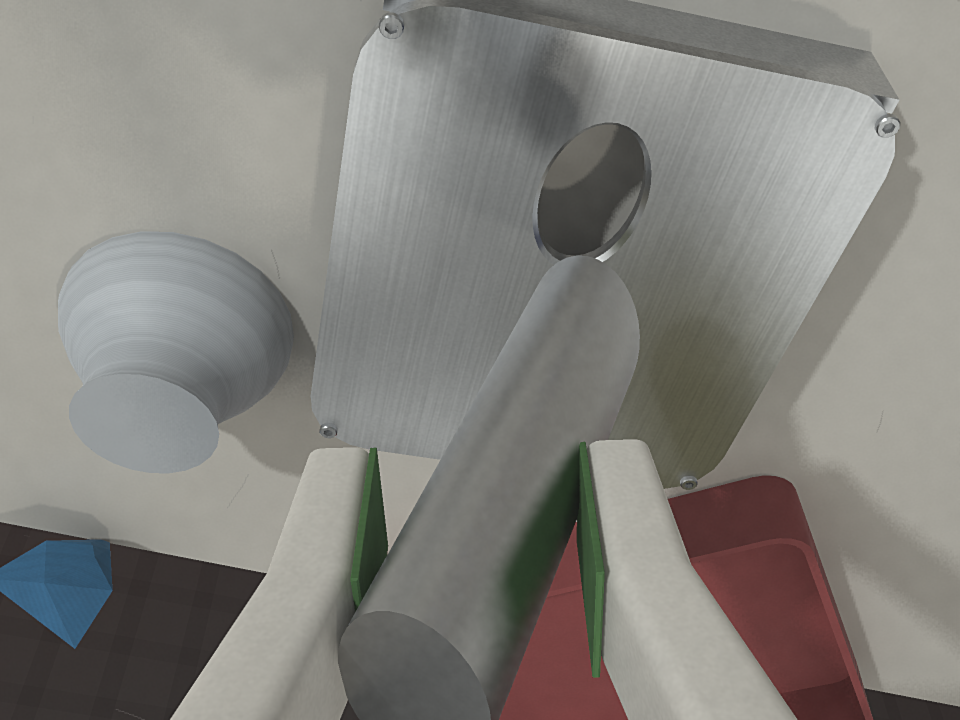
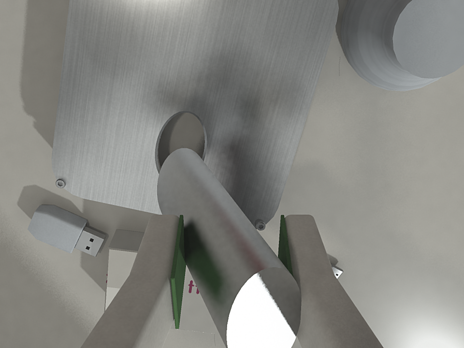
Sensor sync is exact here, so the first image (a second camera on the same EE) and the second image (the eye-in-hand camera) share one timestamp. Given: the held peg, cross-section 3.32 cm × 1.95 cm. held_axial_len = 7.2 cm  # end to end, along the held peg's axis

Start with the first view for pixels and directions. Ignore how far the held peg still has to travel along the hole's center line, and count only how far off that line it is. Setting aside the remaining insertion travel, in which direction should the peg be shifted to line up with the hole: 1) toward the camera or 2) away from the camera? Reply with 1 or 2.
2

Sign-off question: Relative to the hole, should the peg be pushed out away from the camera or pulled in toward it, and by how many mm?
Out away from the camera, 1.5 mm

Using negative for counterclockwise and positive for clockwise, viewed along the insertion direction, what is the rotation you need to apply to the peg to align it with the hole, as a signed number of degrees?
+14°

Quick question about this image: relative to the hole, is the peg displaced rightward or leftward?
It's displaced leftward.

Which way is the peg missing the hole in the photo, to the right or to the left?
It's missing it to the left.

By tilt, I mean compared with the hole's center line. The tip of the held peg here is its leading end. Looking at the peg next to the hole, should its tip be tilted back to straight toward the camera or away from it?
Its tip should be tilted back toward the camera.

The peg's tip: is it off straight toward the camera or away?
Away, by 7°.

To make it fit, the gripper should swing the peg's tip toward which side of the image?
Left

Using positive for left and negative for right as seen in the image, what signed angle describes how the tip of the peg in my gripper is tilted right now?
-19°

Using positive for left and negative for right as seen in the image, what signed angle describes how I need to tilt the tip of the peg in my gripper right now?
19°
